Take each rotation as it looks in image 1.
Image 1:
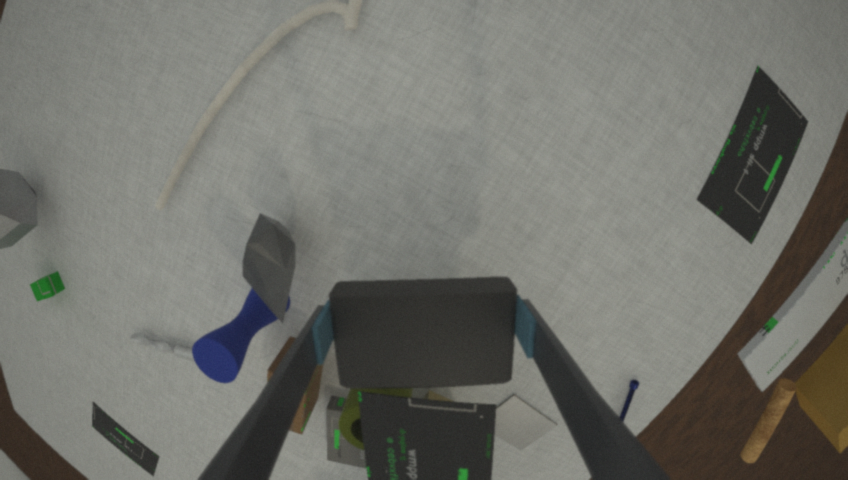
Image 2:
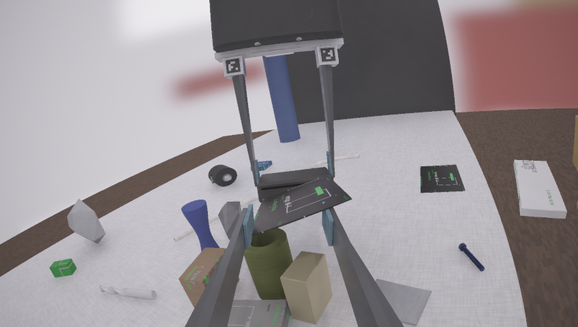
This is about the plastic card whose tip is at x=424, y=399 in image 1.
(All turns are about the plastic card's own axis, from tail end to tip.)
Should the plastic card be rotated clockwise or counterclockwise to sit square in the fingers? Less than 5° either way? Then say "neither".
counterclockwise

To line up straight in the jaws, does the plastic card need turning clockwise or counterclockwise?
counterclockwise
